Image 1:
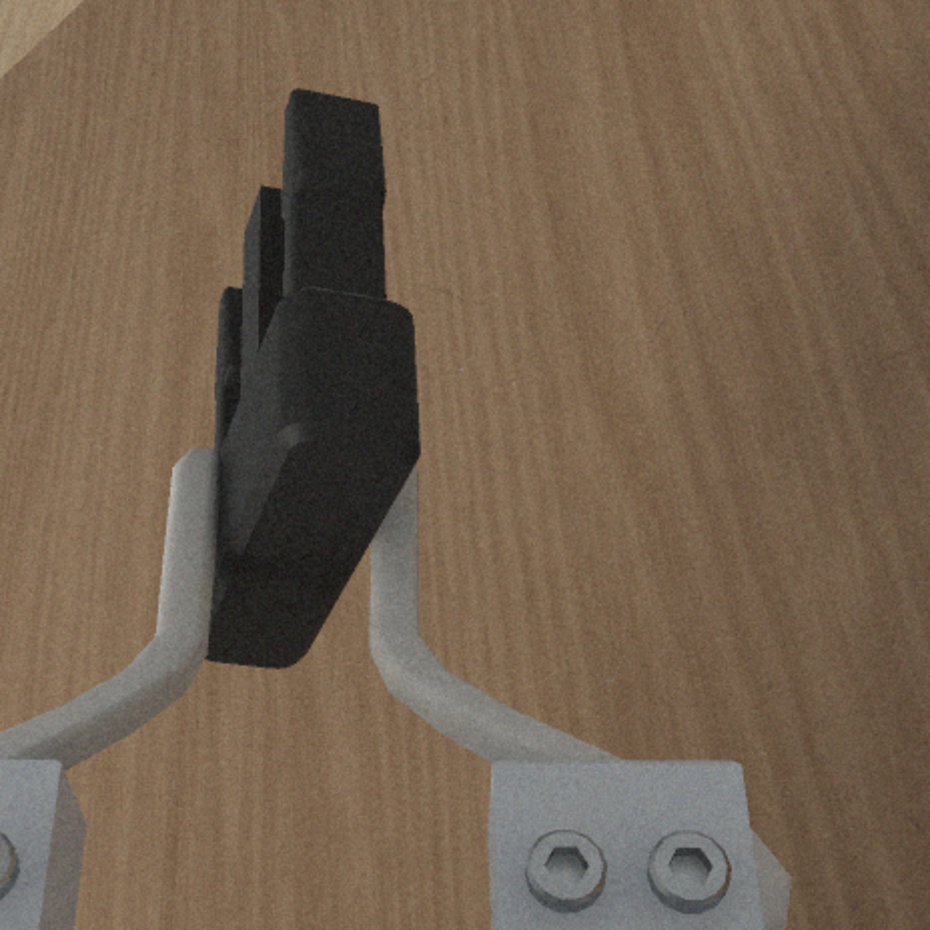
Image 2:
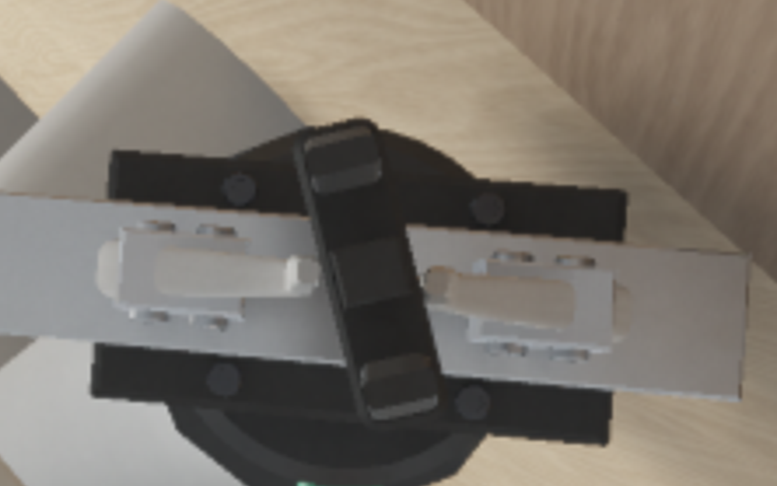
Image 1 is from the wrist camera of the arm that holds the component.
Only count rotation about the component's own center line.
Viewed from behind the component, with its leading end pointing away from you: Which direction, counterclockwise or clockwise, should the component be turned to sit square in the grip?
Counterclockwise
